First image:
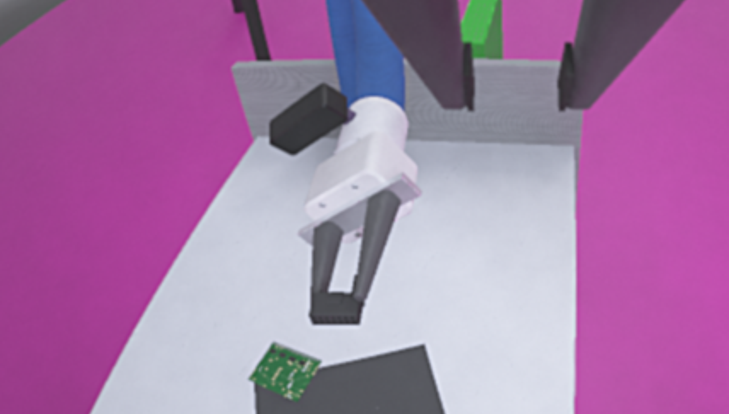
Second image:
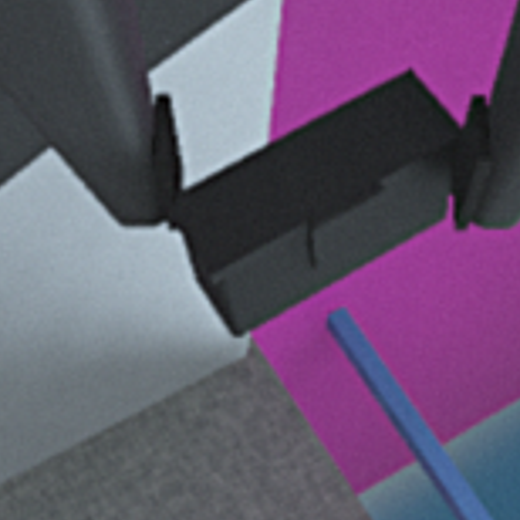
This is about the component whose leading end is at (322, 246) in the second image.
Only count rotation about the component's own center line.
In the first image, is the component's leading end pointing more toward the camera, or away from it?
toward

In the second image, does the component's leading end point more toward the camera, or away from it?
away

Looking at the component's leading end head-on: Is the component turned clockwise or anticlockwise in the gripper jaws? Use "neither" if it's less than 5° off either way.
clockwise
